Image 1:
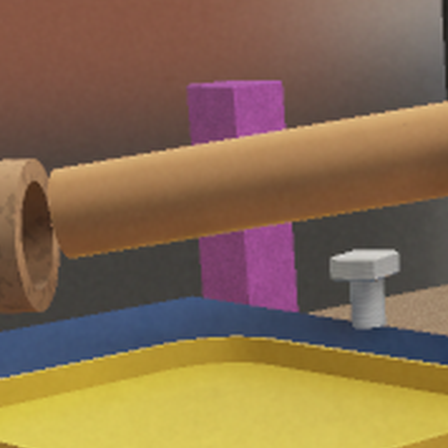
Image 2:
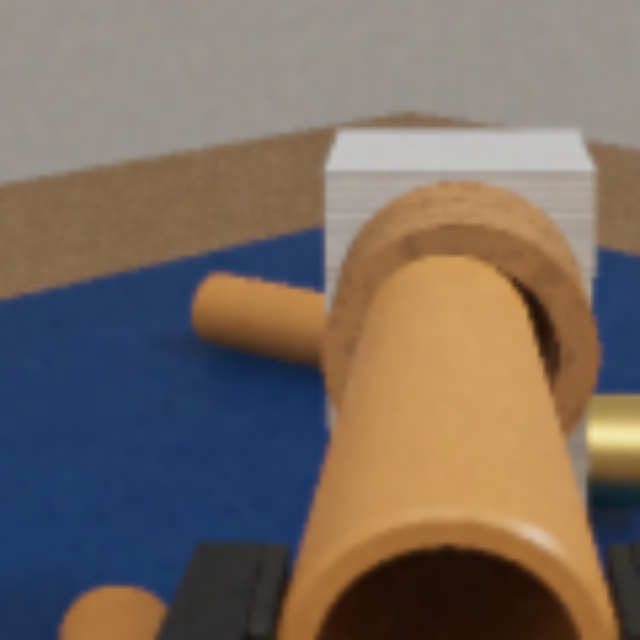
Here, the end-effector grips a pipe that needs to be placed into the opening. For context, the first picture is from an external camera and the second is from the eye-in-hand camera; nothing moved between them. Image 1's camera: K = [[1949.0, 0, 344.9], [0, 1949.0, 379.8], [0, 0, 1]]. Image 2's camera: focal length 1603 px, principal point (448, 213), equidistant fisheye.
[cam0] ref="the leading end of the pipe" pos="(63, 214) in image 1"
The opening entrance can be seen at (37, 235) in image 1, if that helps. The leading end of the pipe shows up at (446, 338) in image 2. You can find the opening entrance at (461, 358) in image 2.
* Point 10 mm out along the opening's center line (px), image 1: (71, 233)
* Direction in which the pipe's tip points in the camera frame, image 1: [-0.98, 0.15, 0.16]
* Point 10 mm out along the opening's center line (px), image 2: (461, 379)
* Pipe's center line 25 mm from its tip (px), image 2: (446, 373)
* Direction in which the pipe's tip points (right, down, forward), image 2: [0.00, -0.11, 0.99]
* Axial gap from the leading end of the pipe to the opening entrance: 8.7 mm
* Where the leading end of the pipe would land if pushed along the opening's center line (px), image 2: (446, 321)
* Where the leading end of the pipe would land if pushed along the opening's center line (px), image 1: (33, 215)
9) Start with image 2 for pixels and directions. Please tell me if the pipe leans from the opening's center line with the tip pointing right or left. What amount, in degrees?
0°
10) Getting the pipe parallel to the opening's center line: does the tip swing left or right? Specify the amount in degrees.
0°
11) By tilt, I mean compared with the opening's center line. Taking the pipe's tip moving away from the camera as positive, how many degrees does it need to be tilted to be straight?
-7°
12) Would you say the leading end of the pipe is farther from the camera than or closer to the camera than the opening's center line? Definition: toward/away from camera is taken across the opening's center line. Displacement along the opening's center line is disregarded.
Closer
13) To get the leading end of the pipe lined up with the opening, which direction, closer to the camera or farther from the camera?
Farther
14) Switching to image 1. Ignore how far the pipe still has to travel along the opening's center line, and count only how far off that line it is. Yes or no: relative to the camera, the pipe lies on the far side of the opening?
No
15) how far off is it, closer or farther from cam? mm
closer, 2.9 mm
